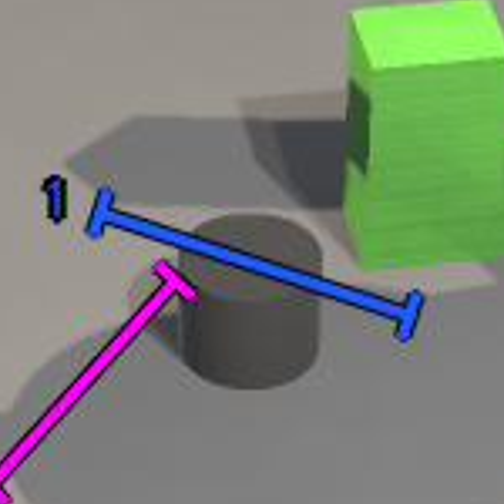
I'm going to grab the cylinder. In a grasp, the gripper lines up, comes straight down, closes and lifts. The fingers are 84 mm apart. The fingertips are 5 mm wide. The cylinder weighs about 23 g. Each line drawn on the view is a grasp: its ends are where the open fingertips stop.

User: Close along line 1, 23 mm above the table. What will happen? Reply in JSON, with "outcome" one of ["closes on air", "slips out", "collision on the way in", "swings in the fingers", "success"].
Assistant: {"outcome": "success"}
